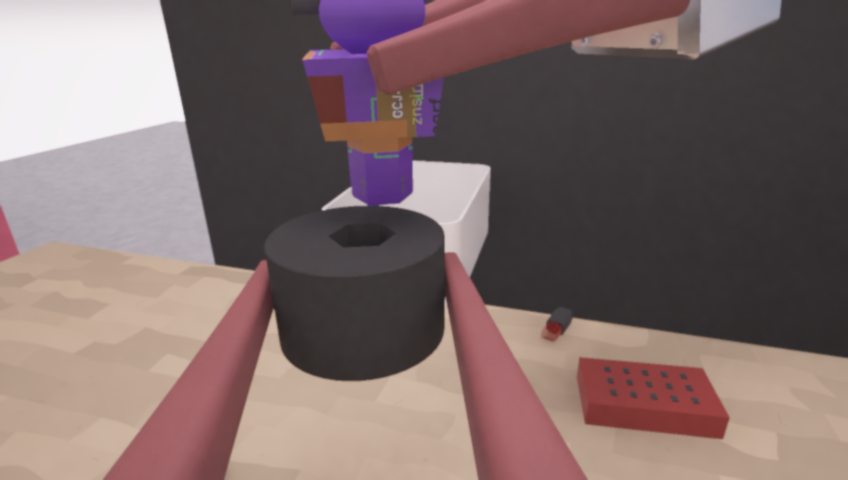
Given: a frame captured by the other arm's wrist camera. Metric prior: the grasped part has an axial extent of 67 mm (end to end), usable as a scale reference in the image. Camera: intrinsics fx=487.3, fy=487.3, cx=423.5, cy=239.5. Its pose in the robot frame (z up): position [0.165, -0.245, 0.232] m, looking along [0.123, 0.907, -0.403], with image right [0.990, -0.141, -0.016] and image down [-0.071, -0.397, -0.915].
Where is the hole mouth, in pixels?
(362, 234)

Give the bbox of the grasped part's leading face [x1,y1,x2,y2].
[355, 186, 410, 205]

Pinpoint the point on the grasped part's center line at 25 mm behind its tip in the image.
(378, 120)

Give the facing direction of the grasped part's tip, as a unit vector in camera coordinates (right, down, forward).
[0.02, 0.89, 0.45]

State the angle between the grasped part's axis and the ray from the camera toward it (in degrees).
68.9

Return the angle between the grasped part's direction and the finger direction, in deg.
76.2

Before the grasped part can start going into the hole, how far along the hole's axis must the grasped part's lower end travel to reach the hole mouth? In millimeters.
8.2 mm

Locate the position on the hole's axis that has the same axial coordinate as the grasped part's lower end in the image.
(360, 210)

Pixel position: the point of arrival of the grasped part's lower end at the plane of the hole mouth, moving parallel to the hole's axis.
(384, 218)

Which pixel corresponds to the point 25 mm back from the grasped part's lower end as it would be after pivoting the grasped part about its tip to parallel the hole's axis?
(379, 119)

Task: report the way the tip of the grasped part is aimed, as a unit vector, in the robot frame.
[0.01, 0.05, -1.00]

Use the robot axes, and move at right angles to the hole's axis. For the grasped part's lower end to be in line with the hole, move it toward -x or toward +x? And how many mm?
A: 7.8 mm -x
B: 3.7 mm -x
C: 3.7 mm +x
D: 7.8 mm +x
A

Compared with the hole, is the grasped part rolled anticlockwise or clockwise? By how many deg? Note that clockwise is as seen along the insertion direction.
2.8 deg anticlockwise

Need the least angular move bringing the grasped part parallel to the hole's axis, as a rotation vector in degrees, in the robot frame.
[-3, 1, 0]

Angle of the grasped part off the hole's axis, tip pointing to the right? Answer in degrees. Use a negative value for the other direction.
0.4

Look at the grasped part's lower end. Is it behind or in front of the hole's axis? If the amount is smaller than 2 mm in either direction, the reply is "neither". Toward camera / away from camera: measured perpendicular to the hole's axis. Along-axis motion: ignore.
Behind

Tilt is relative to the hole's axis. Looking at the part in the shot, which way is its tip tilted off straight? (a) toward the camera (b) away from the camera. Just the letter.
b

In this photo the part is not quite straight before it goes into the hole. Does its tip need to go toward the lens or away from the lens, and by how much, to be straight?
Toward the lens, 2.9°
